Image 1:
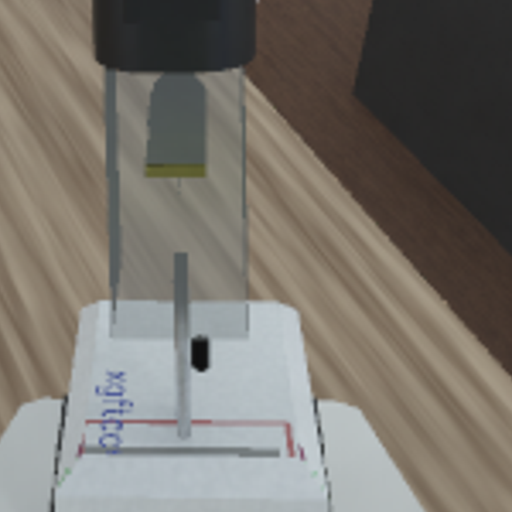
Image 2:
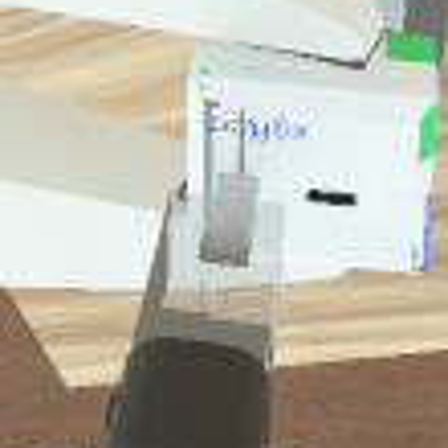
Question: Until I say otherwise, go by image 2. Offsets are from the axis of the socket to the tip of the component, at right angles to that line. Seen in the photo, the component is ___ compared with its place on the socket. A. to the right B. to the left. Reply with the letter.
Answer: B

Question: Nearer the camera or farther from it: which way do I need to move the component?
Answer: Farther from it.
